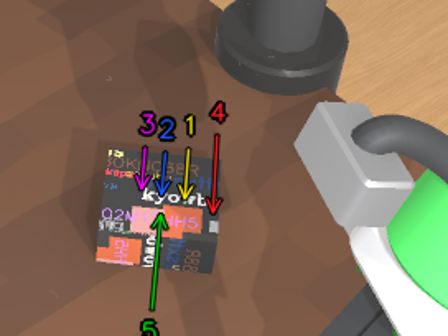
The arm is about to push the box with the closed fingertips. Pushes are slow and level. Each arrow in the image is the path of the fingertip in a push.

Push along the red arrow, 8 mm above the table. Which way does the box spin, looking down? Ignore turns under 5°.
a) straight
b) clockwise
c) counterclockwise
b

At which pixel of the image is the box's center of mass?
(159, 209)

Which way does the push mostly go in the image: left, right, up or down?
down
